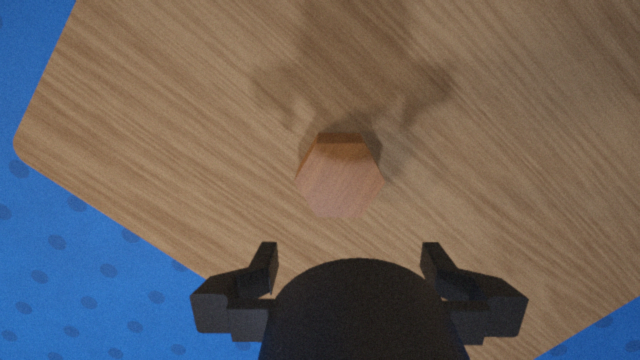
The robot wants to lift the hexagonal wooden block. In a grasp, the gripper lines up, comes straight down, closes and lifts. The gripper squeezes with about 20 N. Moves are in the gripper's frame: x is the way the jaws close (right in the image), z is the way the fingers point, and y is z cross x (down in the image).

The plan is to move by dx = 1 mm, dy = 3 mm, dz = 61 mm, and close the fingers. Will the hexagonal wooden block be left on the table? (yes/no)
yes

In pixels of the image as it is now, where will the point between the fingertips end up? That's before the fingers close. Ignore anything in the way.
(345, 209)

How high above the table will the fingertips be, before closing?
43 mm
